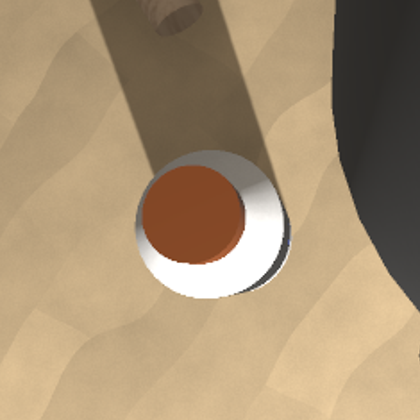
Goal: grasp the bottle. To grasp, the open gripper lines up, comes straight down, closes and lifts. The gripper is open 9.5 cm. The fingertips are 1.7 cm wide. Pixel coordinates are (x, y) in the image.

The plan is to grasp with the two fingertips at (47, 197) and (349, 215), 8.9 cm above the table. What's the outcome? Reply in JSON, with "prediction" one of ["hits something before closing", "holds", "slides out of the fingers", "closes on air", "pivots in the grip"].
{"prediction": "holds"}
